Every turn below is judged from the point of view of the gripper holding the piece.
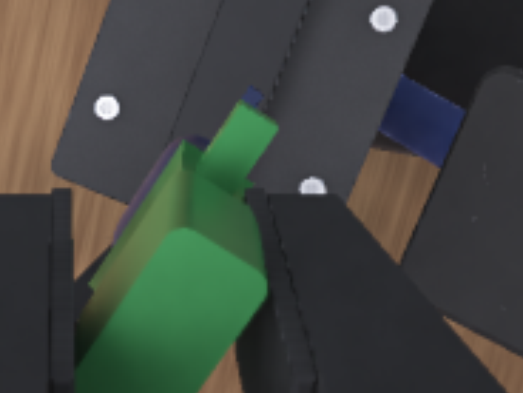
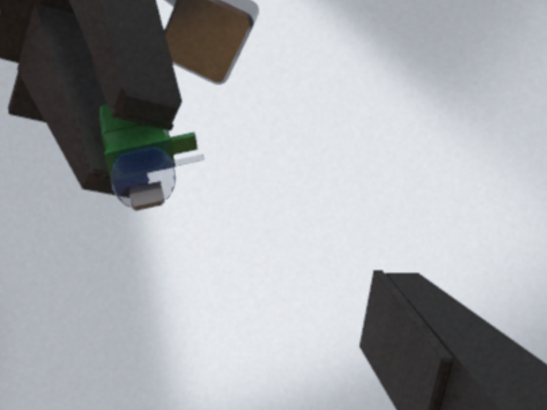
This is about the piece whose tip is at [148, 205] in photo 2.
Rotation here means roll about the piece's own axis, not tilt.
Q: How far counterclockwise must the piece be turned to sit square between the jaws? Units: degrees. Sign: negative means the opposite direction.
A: 32
